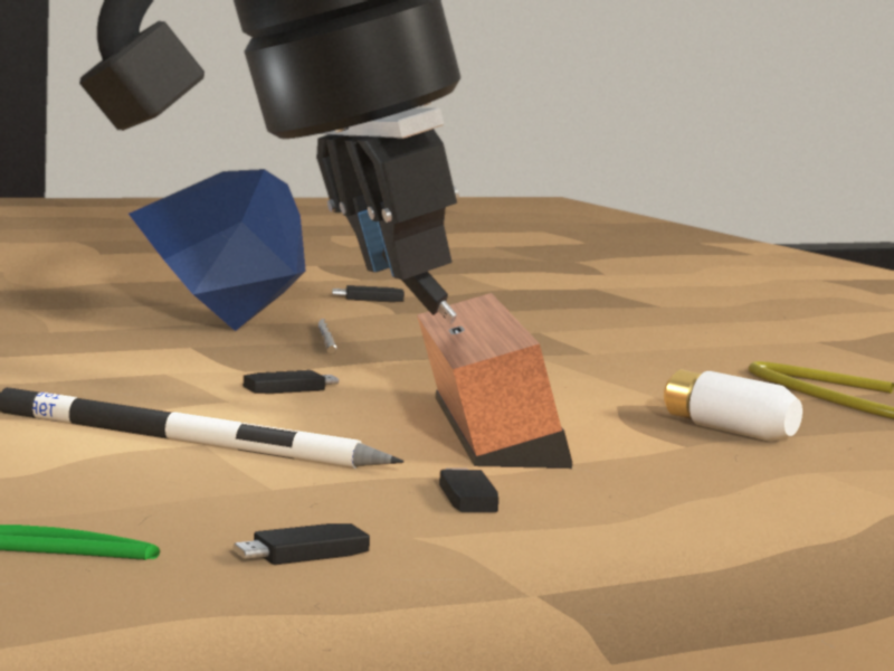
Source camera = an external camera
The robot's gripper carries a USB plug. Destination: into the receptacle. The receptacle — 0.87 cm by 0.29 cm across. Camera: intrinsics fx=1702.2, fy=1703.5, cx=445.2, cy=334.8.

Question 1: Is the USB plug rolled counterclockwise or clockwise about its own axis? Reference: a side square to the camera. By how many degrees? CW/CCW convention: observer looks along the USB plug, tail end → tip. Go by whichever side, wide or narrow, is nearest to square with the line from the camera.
19° counterclockwise
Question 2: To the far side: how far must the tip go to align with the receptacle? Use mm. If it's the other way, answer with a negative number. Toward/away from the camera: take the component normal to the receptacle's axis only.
-1.6
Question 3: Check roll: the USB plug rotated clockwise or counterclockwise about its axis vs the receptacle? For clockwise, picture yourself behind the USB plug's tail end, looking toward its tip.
counterclockwise
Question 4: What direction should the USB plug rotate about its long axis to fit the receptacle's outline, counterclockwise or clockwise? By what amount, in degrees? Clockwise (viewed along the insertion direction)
14° clockwise
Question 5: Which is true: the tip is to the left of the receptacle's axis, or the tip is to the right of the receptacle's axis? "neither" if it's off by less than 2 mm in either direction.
neither
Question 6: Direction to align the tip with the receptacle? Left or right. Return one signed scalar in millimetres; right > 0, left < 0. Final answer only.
0.1
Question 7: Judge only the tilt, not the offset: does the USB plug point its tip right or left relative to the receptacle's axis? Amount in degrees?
26° right
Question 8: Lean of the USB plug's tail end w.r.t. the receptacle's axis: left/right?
left
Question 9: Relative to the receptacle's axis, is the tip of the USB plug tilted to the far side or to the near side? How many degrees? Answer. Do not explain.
24° to the near side
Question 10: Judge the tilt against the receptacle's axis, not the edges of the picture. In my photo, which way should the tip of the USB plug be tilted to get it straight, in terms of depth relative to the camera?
Away from the camera
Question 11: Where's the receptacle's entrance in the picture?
(456, 330)
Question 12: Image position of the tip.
(453, 319)
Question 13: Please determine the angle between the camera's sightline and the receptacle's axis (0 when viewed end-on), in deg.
77
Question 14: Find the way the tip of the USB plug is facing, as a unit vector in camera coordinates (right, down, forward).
[0.65, 0.74, -0.17]
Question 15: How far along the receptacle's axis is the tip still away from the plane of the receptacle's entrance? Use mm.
3.6 mm
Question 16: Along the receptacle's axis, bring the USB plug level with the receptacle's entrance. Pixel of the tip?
(456, 329)
